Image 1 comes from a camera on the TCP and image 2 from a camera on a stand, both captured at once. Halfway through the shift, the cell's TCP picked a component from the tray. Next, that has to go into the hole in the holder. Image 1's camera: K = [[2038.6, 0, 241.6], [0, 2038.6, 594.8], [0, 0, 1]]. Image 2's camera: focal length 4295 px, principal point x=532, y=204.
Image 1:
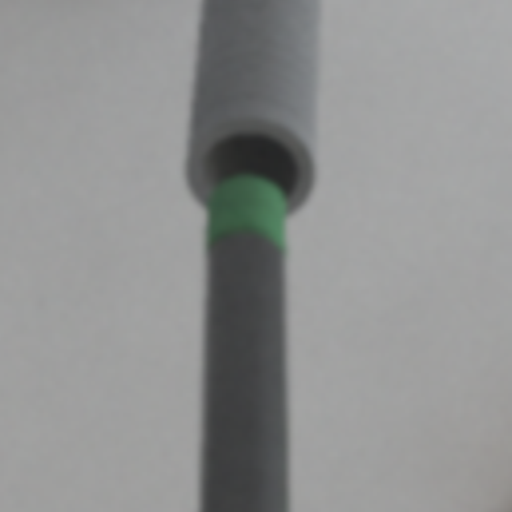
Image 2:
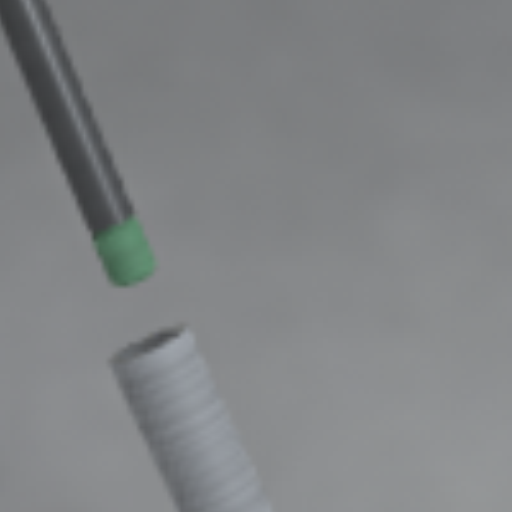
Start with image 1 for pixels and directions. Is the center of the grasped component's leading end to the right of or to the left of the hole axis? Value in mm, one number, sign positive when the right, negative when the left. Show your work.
Leading end at x=246, y=203, hole at x=250, y=173
Gap along the axis ≈ 8.9 mm
Pushed straight in, it lands at x=249, y=144
Its miss has a component of 2.3 px to the left
Scale that way ≈ 10.74 px/mm
Offset = 2.3 / 10.74 = 0.2 mm
Final answer: -0.2
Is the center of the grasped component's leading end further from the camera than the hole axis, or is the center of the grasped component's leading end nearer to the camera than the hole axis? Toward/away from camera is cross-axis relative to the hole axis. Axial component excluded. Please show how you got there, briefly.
Image 1: leading end at x=246, y=203, hole at x=250, y=173
Image 2: leading end at x=136, y=279, hole at x=148, y=344
Let g be the gap along the axis, d the offset away from image 1's camera, and s the offset to the right in image 1
s ≈ -0.2 mm
In image 1 it looks 2.6 mm out along the axis: 0.59 g + 0.81 d = 2.6
In image 2 it looks 9.1 mm out along the axis: 0.98 g - 0.11 d - 0.14 s = 9.1
Solving: g = 8.9 mm, d = -3.3 mm
Final answer: nearer
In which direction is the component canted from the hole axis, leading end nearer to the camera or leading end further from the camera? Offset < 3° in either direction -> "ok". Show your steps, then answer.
If it were straight, the component would be seen about 37° from end-on
It's seen about 36° from end-on
Its rear end leans 37 - 36 = 1° nearer to the camera, so its leading end points further from the camera
Final answer: ok
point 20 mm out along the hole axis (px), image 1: x=241, y=311
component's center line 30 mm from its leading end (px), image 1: x=244, y=430
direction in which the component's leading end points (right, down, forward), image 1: [0.00, -0.73, 0.68]
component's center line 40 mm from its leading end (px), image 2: x=26, y=21
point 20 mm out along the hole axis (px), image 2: x=89, y=218
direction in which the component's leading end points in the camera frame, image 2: [0.37, 0.91, 0.21]
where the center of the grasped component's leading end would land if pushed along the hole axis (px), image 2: x=162, y=335
